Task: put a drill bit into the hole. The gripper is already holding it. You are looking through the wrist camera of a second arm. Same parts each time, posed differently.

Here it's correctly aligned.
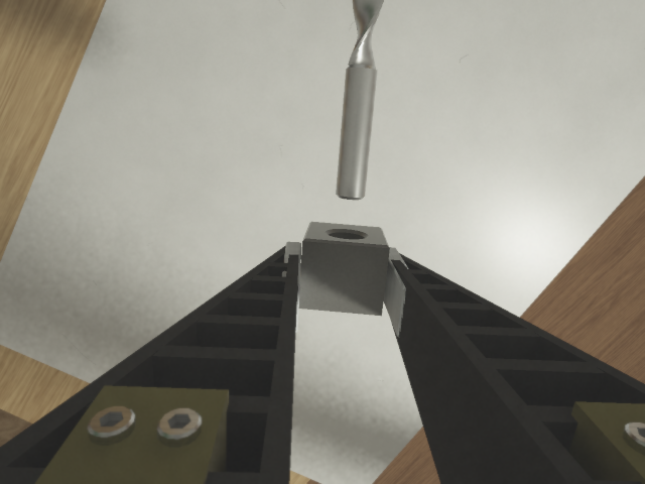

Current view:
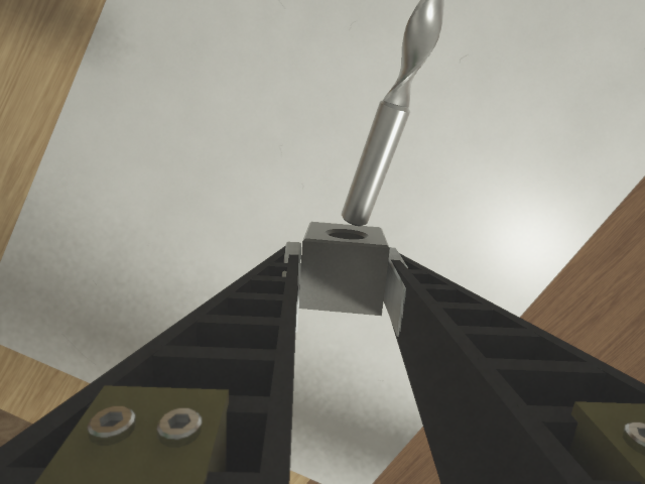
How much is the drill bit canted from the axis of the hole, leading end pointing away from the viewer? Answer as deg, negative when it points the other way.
13

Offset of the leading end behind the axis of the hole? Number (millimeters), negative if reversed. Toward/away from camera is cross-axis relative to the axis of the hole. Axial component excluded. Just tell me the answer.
4.3

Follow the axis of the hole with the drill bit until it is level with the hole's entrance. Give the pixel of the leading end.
(352, 231)

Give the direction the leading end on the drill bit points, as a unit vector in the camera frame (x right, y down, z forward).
[-0.28, 0.84, 0.46]

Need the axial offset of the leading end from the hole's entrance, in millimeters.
4.2 mm

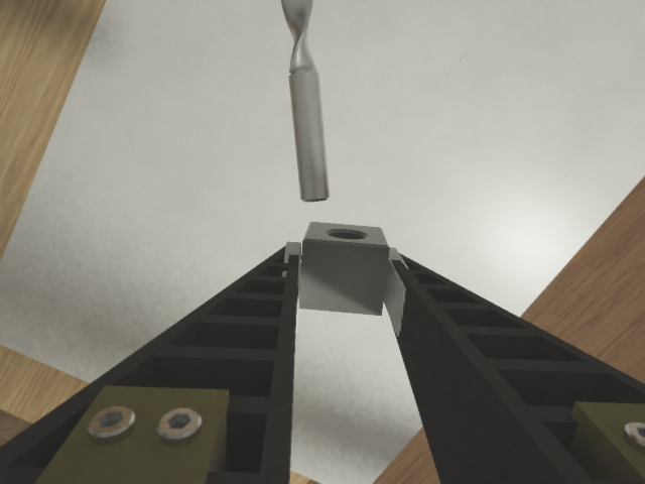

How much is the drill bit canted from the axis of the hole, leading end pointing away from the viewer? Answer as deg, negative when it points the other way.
-4

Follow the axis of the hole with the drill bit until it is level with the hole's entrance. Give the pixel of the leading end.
(313, 231)

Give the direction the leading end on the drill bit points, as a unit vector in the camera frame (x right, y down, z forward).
[0.09, 0.98, 0.18]

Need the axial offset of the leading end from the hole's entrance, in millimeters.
10.8 mm

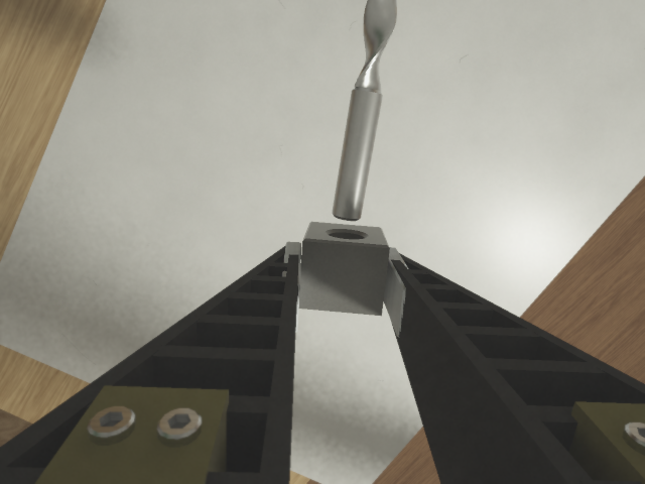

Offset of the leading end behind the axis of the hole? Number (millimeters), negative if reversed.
-1.9

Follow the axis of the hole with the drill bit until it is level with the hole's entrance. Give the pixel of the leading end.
(344, 234)

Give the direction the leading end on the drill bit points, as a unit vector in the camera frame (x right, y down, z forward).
[-0.15, 0.96, 0.25]

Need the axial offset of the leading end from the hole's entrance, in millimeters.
5.9 mm
